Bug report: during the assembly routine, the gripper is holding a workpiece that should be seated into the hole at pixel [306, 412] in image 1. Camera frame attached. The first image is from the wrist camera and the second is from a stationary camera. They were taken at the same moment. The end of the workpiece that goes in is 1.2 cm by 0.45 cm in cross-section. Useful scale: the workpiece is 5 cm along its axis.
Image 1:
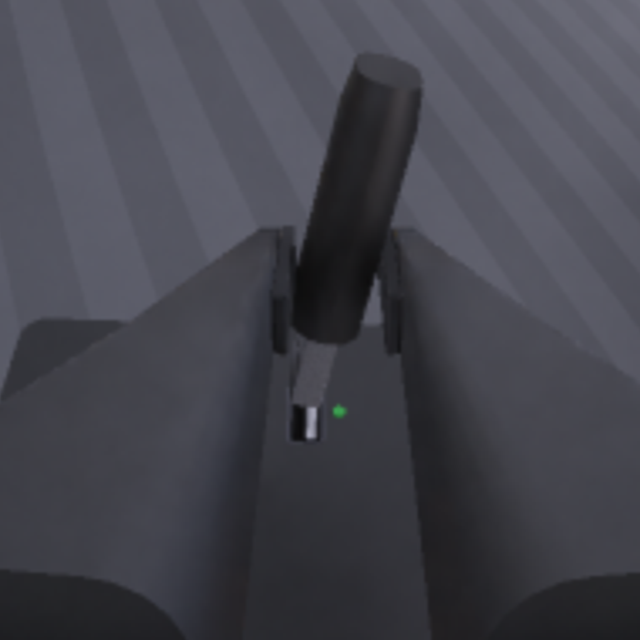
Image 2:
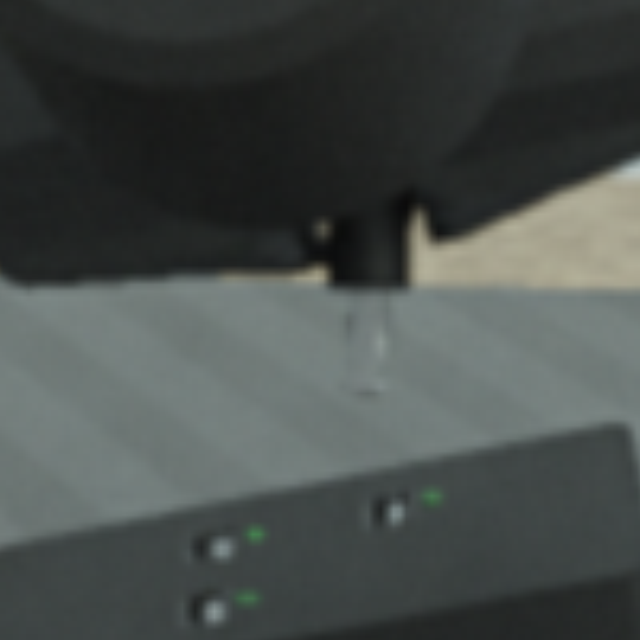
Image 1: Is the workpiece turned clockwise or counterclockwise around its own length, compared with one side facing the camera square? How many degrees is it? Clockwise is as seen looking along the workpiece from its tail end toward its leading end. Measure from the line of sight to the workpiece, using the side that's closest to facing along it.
9° counterclockwise

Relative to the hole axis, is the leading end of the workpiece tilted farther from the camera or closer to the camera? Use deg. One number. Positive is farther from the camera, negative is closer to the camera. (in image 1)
-12

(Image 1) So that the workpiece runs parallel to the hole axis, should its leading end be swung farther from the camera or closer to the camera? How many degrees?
12° farther

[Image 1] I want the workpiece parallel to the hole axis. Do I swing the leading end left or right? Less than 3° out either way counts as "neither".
right

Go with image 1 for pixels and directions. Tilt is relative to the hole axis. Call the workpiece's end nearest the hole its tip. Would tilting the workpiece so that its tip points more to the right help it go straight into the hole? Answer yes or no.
yes

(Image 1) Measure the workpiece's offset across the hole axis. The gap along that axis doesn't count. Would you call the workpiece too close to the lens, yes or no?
Yes

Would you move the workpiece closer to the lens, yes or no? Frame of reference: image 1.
No
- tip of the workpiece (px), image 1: [304, 383]
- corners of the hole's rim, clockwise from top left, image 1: [292, 384], [322, 385], [321, 441], [289, 441]
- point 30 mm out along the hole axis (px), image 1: [302, 277]
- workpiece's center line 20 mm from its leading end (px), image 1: [335, 269]
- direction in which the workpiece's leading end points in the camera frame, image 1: [-0.23, 0.93, 0.29]
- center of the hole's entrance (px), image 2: [388, 509]
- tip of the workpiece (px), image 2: [363, 391]
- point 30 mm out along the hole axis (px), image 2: [340, 272]
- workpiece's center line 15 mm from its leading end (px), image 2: [369, 265]
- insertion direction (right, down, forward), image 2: [0.23, 0.93, 0.30]
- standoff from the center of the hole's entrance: 17.2 mm
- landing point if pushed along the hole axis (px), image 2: [391, 528]
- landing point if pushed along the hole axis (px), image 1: [306, 456]

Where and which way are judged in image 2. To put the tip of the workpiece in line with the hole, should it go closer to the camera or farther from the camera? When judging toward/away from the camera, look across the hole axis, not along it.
farther

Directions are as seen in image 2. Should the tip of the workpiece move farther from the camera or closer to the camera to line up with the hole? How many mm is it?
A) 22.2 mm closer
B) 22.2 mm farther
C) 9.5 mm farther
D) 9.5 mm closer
C

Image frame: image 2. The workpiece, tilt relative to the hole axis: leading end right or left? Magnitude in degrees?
14° left

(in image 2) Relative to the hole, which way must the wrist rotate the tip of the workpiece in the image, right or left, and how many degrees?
Right, 14 degrees
